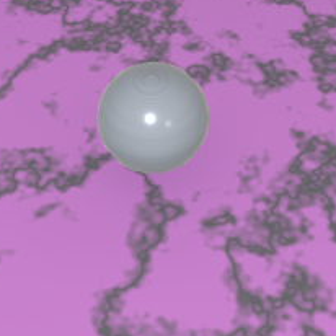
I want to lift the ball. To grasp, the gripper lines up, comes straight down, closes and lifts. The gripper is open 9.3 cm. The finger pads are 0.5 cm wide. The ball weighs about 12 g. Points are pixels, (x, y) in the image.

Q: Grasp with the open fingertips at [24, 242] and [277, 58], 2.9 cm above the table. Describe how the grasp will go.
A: The fingers miss it, and close on air.
